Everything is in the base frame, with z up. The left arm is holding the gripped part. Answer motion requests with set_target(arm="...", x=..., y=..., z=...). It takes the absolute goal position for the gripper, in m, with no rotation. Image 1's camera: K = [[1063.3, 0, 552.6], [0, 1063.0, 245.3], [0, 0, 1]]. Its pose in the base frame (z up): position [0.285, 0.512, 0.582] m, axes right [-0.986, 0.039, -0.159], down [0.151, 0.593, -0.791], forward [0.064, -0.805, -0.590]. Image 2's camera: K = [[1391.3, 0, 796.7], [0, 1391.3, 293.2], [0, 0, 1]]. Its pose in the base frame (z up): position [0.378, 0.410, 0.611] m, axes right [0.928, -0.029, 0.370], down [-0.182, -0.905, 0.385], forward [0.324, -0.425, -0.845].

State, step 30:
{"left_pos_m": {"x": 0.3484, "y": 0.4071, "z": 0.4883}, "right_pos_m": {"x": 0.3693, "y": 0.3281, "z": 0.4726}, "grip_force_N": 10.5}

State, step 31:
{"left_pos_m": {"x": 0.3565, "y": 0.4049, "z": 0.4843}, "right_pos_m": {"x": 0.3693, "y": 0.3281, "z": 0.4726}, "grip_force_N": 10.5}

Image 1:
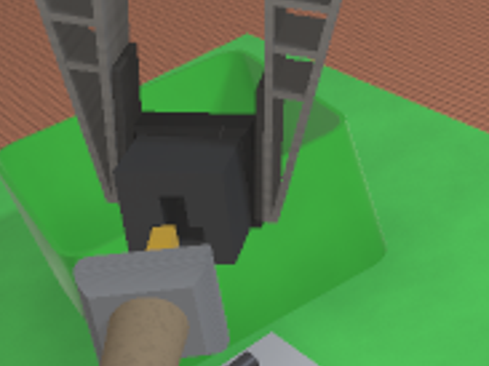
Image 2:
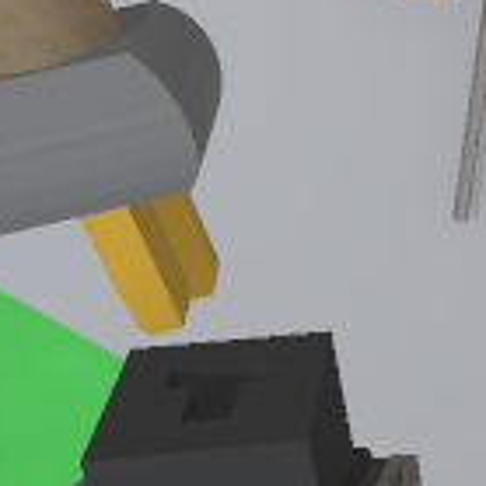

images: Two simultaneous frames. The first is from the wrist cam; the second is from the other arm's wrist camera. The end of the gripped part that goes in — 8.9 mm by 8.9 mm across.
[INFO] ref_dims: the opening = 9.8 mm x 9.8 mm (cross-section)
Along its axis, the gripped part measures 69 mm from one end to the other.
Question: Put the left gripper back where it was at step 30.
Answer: set_target(arm="left", x=0.3484, y=0.4071, z=0.4883)
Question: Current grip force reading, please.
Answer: 10.5 N
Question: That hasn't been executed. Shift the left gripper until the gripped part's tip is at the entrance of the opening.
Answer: set_target(arm="left", x=0.3583, y=0.3953, z=0.4832)
